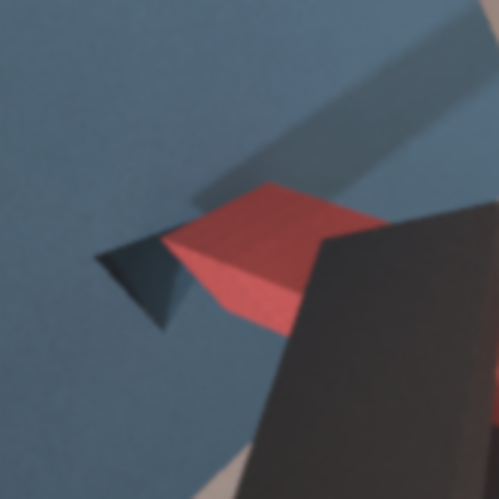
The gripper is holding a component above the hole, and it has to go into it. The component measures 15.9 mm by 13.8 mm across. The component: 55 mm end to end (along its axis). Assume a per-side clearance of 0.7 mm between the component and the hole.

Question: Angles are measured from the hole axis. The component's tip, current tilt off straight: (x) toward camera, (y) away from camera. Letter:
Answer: y
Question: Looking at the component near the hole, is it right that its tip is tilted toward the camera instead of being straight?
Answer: No
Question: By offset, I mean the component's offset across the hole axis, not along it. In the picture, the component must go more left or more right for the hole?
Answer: More left
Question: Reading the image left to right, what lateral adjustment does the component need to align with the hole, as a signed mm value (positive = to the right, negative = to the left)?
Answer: -5.8 mm
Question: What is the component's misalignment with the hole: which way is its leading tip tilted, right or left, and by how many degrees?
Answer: Left, 17 degrees
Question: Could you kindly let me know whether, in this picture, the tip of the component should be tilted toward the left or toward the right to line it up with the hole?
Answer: The tip should be tilted toward the right.
